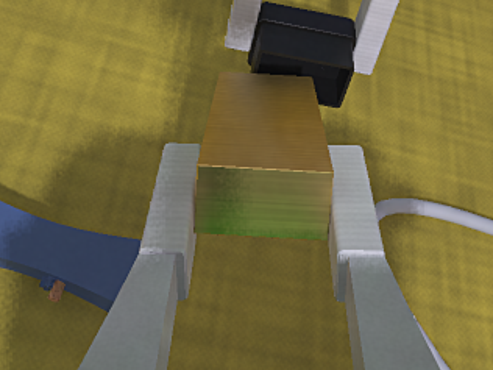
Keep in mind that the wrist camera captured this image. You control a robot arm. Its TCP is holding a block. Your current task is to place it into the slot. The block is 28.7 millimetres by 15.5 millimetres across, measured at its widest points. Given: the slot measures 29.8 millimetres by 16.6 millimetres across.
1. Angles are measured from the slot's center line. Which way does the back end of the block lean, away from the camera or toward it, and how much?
Toward the camera, 25 degrees.
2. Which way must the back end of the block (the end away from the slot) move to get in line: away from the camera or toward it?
Away from the camera
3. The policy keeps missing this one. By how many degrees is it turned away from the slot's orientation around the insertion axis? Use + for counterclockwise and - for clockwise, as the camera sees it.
9°
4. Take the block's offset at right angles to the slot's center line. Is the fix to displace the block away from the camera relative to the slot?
Yes
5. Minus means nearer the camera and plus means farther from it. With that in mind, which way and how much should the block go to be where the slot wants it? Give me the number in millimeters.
+4.8 mm
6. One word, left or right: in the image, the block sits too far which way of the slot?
left
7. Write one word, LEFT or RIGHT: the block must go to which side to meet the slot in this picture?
RIGHT
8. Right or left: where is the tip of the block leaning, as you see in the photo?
left
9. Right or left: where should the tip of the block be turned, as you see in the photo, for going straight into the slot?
right
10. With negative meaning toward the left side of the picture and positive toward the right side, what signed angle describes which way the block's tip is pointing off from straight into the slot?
-2°
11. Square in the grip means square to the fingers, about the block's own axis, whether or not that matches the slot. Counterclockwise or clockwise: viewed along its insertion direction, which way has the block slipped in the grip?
It has slipped clockwise in the grip.
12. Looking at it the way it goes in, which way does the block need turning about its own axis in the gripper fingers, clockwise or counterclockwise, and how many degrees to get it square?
3° counterclockwise
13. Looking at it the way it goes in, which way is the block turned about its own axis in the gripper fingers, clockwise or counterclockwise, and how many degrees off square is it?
3° clockwise
